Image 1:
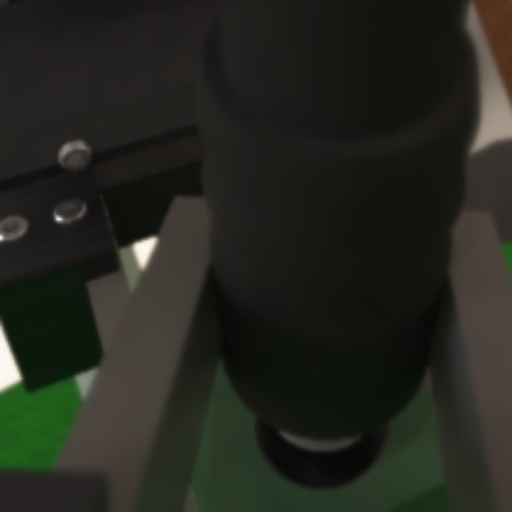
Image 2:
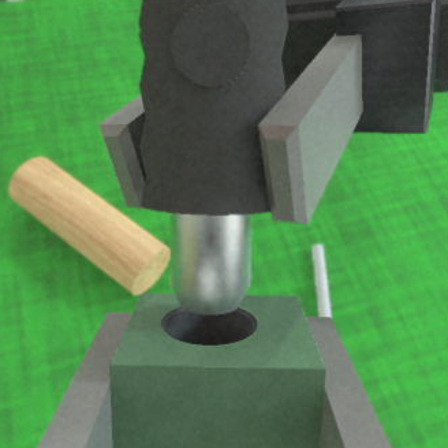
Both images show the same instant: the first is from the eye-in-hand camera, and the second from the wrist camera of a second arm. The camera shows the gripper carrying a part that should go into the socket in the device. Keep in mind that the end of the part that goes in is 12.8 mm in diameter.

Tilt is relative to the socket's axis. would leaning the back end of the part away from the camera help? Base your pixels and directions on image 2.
no
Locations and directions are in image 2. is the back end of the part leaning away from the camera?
yes
